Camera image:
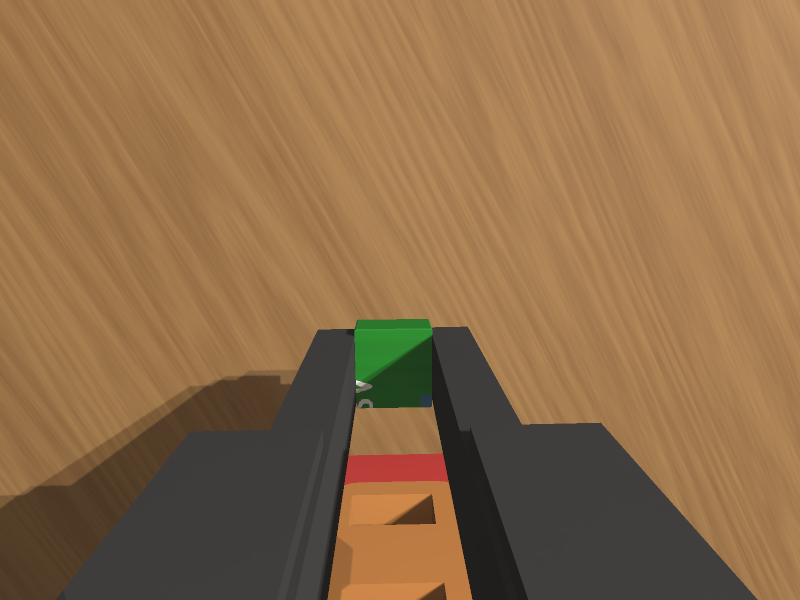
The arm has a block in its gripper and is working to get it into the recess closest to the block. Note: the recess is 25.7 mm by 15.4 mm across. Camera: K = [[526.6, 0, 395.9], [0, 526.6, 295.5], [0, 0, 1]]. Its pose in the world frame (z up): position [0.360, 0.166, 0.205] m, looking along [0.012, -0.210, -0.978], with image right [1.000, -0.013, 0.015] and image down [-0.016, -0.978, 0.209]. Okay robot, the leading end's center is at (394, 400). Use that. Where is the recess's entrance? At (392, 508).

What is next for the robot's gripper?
It's lined up and straight, so push it straight in.
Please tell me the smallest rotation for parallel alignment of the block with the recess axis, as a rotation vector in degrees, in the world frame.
[0, 0, 0]
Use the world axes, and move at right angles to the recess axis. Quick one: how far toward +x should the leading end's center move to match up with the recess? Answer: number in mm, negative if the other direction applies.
-1
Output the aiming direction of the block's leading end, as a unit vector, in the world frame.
[0.00, -1.00, 0.00]
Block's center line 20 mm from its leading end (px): (393, 334)
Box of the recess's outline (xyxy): [348, 493, 436, 525]
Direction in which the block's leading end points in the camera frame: [0.01, 0.98, 0.21]
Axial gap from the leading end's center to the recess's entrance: 36 mm
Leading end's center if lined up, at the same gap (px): (390, 400)
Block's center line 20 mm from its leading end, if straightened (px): (393, 334)
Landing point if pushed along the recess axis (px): (395, 509)
